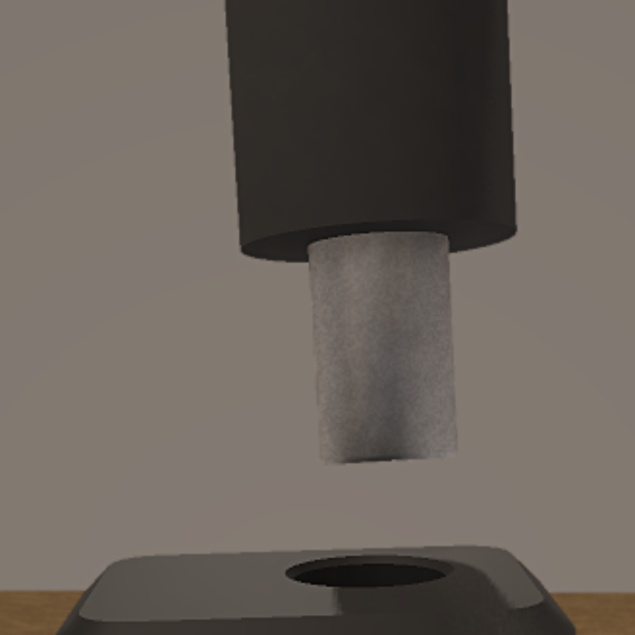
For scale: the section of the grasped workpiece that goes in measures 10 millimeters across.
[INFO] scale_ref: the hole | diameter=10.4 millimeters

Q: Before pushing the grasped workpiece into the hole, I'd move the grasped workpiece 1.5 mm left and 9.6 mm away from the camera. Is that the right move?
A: No. That move goes the wrong way. Swing the grasped workpiece's back end 7° toward the camera, pivoting on its tip. Shift the grasped workpiece 1.5 mm left and 9.6 mm toward the camera. Then slide it straight in.
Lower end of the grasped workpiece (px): [389, 461]
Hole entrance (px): [369, 570]
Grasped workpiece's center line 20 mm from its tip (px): [374, 178]
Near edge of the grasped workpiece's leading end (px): [389, 460]
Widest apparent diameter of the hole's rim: 153 px
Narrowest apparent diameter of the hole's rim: 29 px
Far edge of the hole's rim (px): [369, 556]
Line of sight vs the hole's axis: 79°
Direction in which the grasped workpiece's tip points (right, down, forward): [0.06, 0.99, 0.12]
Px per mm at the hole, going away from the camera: 2.8
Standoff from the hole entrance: 6.2 mm
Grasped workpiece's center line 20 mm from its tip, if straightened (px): [383, 173]
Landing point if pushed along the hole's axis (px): [390, 545]
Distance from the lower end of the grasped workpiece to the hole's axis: 9.7 mm
